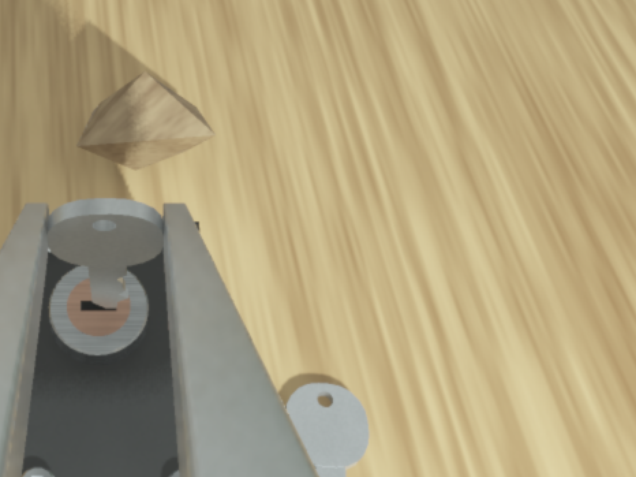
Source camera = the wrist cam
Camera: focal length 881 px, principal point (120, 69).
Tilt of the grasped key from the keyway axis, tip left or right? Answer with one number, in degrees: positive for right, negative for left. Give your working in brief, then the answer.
Tip at (111, 303)
30 mm back along its center line: (105, 235)
If it were straight, that would be at (108, 225)
The difference has a component of 3.2 px left
At about 5.72 px/mm, that's 3.2 / 5.72 = 0.6 mm
Its rear end leans asin(0.6 / 30) = 1° that way, so its tip points right
=> 1
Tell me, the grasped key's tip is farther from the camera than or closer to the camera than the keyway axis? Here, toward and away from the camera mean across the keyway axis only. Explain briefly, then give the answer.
Tip at (111, 303), keyway at (98, 305)
Gap along the axis ≈ 5.1 mm
Pushed straight in, it lands at (111, 314)
Its miss has a component of 9.5 px closer to the camera
Scale that way ≈ 4.54 px/mm
Offset = 9.5 / 4.54 = 2.1 mm
=> closer
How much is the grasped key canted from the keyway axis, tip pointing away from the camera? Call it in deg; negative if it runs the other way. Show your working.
Tip at (111, 303)
30 mm back along its center line: (105, 235)
If it were straight, that would be at (108, 225)
The difference has a component of 8.9 px closer to the camera
At about 5.02 px/mm, that's 8.9 / 5.02 = 1.8 mm
Its rear end leans asin(1.8 / 30) = 3° that way, so its tip points farther from the camera
=> 3
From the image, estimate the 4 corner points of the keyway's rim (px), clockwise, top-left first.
(80, 300), (116, 301), (116, 310), (80, 310)
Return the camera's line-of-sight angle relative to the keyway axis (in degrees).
26°
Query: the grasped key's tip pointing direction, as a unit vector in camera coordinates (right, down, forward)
[0.02, 0.61, 0.79]
